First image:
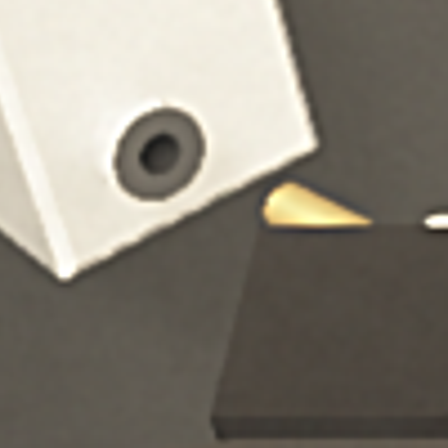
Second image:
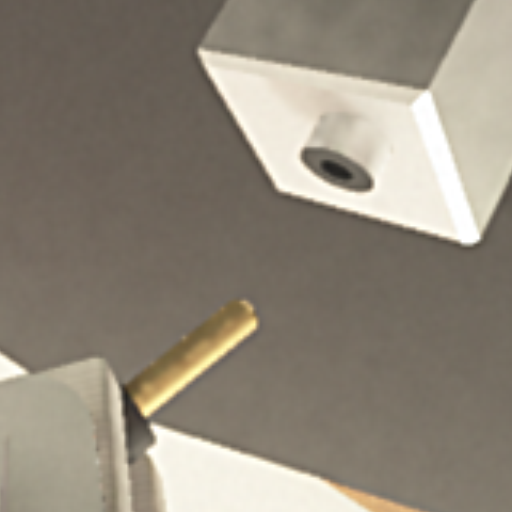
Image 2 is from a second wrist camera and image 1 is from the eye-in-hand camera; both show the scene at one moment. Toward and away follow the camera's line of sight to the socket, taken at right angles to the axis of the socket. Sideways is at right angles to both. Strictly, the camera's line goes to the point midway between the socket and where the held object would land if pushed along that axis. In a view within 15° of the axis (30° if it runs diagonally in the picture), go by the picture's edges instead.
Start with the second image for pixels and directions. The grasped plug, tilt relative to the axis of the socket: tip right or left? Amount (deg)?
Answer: Right, 21 degrees

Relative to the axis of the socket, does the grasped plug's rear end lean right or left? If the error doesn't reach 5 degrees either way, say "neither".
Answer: Left

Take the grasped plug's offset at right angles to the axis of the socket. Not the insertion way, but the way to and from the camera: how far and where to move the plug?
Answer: 0.9 mm closer to the camera

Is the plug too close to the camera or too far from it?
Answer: Too far

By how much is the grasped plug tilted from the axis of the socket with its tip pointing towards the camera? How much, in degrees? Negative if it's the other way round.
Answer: -8

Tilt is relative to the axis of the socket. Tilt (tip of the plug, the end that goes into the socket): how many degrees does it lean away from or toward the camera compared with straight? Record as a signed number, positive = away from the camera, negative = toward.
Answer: 8°
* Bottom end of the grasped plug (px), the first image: (278, 202)
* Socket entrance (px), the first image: (160, 154)
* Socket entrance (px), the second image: (336, 170)
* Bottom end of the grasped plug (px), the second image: (248, 309)
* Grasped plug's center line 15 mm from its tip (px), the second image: (147, 389)
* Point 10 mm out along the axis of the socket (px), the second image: (297, 240)
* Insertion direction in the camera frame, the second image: [0.52, -0.82, 0.24]
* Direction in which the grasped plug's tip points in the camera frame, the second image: [0.79, -0.56, 0.25]
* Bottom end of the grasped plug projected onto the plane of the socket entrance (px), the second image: (325, 168)
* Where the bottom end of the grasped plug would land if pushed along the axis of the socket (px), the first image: (173, 145)
